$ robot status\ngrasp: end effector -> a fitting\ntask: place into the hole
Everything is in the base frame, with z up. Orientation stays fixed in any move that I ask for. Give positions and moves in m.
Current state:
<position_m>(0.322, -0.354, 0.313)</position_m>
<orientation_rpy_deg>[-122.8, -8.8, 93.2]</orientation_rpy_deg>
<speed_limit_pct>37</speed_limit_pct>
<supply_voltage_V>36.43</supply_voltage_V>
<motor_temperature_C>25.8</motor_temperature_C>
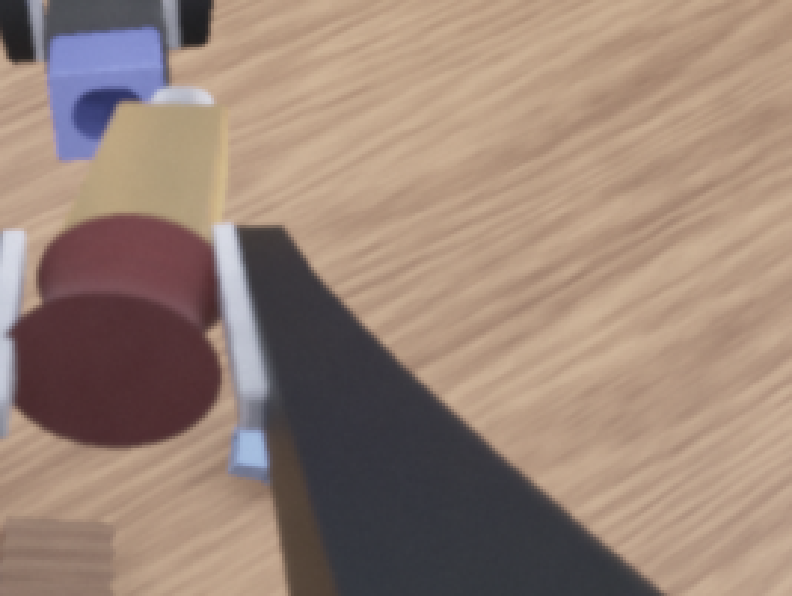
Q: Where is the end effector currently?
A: (0.322, -0.354, 0.313)
